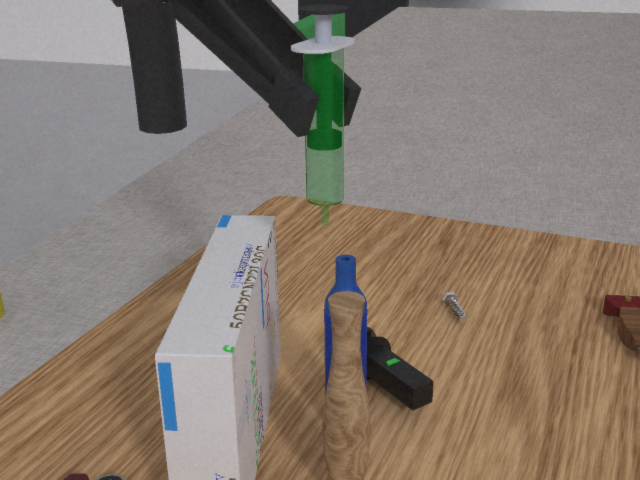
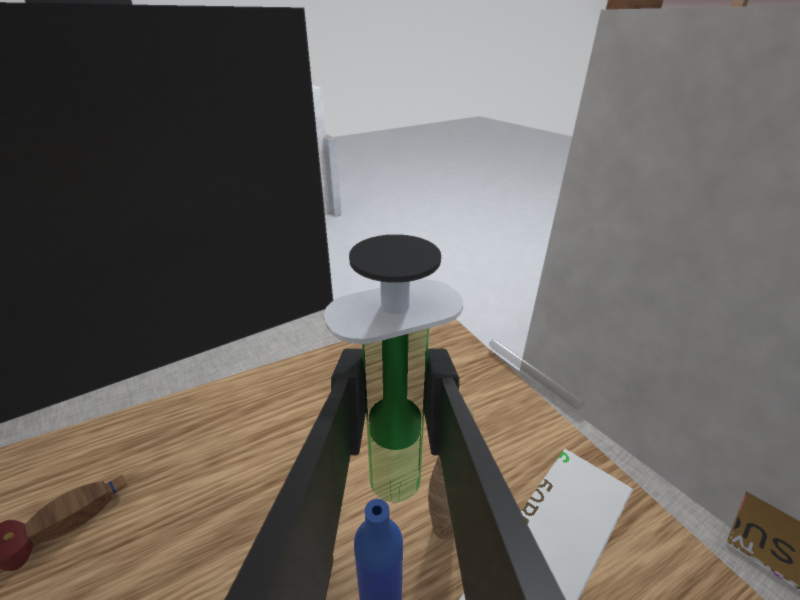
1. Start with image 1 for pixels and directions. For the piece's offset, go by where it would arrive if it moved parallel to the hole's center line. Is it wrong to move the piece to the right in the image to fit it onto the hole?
No
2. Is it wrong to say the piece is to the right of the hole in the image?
Yes
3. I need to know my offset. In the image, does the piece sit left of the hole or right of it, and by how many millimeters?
Left of it, 10 mm
